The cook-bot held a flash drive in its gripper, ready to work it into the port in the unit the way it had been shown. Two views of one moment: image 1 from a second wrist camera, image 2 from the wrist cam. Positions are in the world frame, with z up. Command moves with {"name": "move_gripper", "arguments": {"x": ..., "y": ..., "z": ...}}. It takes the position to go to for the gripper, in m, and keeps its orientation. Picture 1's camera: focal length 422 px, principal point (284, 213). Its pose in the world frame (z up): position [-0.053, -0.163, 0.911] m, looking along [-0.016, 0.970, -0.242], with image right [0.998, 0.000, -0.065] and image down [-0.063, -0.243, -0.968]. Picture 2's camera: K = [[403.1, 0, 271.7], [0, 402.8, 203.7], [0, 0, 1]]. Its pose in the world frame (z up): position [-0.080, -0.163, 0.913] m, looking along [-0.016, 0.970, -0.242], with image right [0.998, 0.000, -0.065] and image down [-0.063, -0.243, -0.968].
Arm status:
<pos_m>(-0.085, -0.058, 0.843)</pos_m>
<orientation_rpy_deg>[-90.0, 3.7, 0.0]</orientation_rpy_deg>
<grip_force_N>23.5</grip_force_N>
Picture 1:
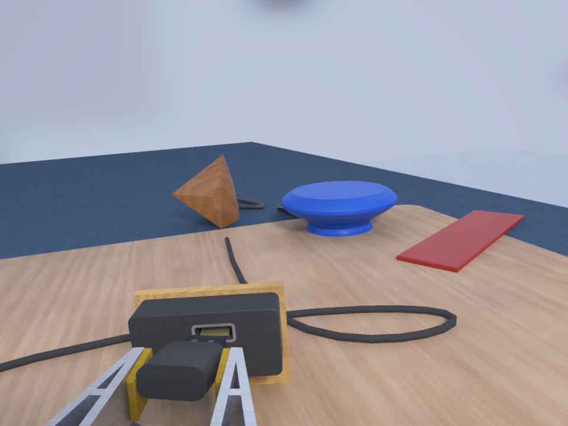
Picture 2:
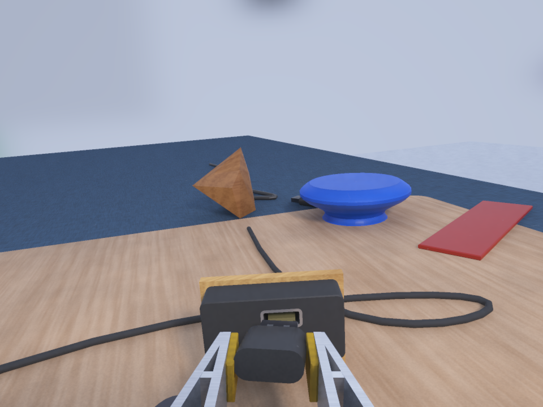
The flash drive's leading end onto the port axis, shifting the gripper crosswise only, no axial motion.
{"name": "move_gripper", "arguments": {"x": -0.084, "y": -0.058, "z": 0.842}}
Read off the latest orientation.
[-90.0, 3.7, 0.0]
